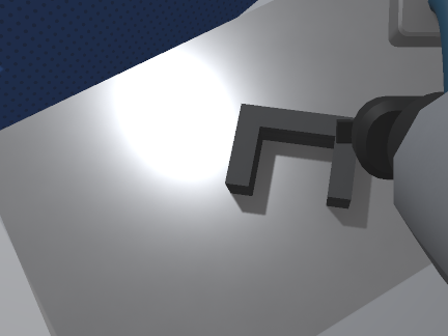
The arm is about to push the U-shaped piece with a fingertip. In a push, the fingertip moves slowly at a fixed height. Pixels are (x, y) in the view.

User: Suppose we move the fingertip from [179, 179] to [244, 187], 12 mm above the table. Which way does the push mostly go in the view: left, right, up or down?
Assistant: right

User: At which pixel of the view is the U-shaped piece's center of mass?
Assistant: [296, 147]

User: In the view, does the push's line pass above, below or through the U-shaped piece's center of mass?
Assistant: Below it

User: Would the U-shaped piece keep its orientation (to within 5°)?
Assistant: No
